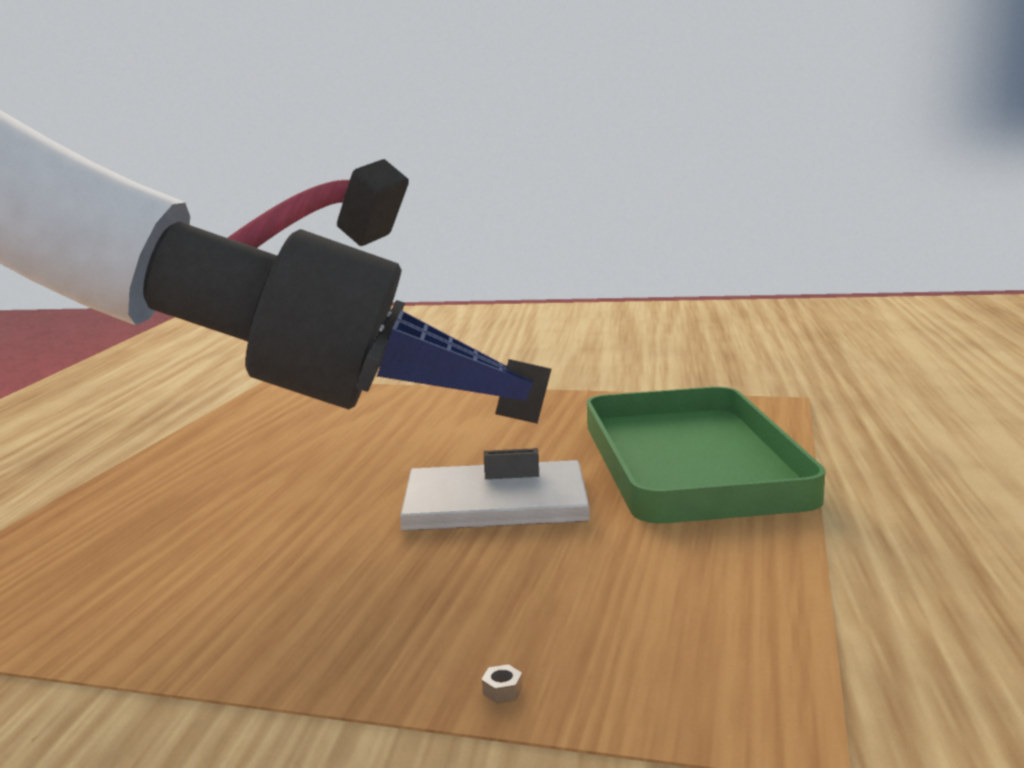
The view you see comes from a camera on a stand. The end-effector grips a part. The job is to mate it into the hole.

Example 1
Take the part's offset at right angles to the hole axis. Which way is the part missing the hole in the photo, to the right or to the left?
It's missing it to the right.
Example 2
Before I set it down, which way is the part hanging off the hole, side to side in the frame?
Right
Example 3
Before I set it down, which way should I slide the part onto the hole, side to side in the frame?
Left
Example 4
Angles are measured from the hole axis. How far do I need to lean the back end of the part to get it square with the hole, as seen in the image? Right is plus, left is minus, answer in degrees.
-16°
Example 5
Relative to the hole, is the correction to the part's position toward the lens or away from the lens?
Toward the lens
